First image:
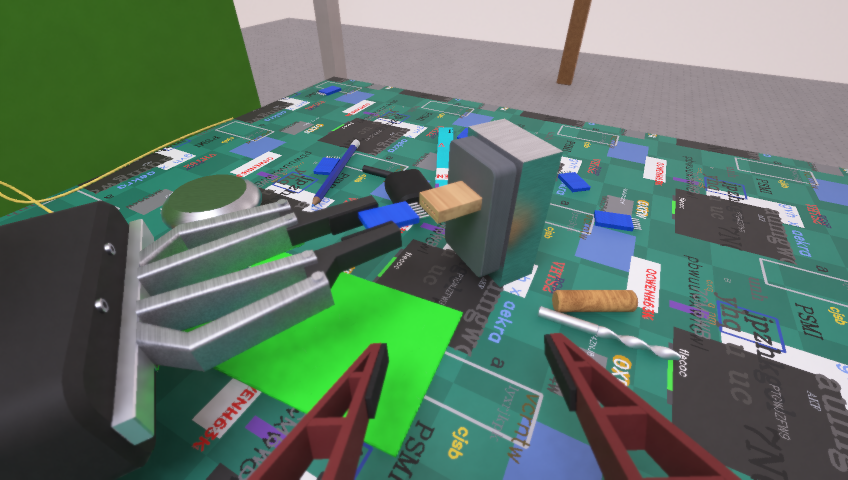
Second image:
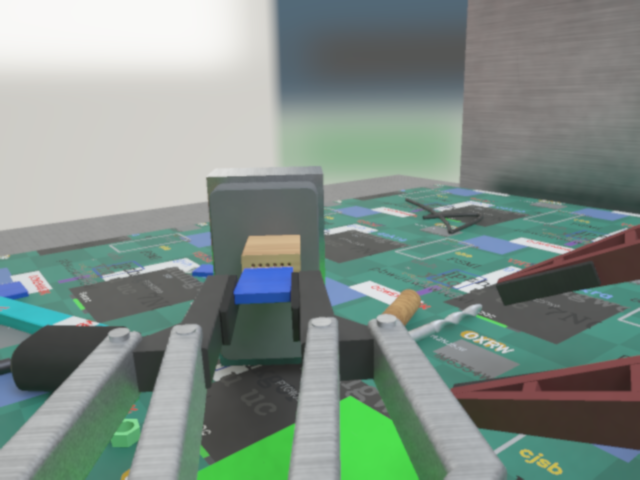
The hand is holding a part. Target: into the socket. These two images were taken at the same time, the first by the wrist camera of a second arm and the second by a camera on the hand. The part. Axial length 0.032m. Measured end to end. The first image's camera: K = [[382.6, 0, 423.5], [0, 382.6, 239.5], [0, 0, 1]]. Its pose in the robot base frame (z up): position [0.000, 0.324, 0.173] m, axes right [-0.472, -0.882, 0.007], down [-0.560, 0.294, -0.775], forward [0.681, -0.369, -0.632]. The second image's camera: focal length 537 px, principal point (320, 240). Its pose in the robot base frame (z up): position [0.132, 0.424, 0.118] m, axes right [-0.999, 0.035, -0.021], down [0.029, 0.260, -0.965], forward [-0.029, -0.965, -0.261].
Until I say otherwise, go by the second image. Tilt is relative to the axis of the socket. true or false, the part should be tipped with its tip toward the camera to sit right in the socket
true
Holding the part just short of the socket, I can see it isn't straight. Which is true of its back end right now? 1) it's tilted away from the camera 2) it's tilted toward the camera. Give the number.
2
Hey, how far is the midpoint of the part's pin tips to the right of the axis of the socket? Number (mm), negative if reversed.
-0.2
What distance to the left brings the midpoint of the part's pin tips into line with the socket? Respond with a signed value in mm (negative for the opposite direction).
-0.2
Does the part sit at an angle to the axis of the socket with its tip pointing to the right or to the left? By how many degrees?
Right, 1 deg
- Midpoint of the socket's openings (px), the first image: (428, 207)
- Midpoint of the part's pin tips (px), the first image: (422, 209)
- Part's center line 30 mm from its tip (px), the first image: (368, 222)
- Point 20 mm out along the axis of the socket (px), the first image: (393, 218)
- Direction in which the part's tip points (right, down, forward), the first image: [0.89, -0.25, 0.39]
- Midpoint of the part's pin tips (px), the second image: (270, 268)
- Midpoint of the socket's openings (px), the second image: (271, 265)
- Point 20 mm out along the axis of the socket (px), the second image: (267, 284)
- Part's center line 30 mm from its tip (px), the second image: (262, 295)
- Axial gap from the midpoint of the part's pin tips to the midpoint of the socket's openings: 3.3 mm
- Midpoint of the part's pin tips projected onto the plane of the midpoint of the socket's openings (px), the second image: (270, 265)
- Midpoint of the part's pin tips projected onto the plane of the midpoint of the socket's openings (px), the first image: (428, 207)
